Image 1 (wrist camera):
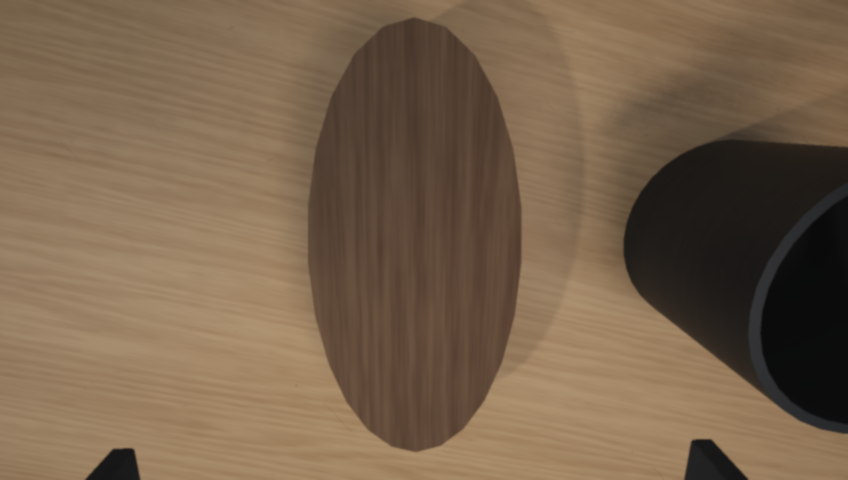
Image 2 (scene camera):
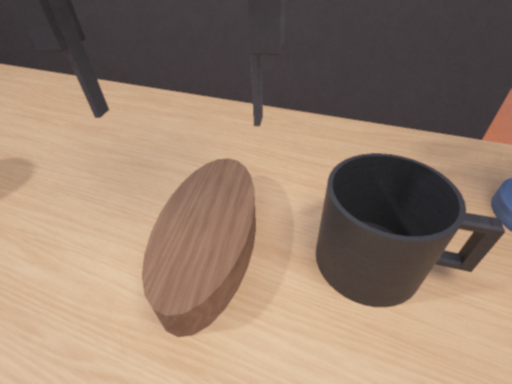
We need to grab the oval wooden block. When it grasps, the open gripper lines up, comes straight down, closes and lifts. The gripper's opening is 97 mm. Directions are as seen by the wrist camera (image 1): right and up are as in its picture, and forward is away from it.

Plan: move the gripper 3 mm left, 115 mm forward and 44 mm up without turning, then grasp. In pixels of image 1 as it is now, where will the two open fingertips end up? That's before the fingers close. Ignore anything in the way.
[300, 232] and [523, 231]

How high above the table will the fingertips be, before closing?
10 mm

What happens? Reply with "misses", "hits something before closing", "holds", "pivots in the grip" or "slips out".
holds

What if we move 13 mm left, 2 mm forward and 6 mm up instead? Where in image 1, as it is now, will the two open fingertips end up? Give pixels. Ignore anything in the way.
[75, 434] and [607, 426]

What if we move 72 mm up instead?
[140, 64] and [685, 65]

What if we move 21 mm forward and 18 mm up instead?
[201, 342] and [630, 337]

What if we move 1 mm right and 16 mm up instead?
[147, 386] and [692, 379]

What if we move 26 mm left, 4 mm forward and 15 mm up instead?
[14, 383] and [533, 376]

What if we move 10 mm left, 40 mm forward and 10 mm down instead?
[196, 434] and [561, 428]
